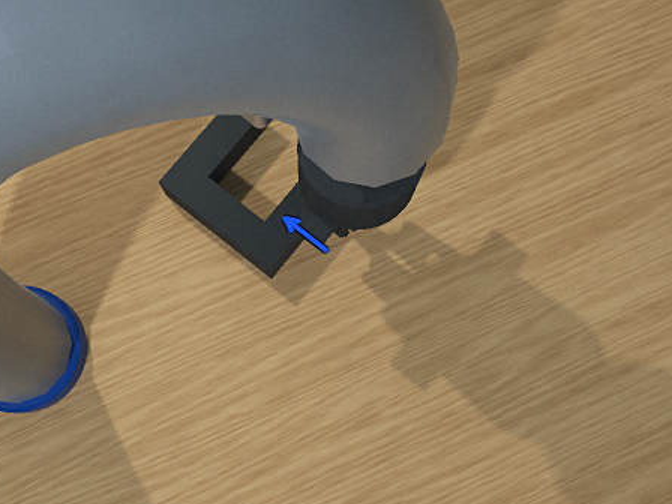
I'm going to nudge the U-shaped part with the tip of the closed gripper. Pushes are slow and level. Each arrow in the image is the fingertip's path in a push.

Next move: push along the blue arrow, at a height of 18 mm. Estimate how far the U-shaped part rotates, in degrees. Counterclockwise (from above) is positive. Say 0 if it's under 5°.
0
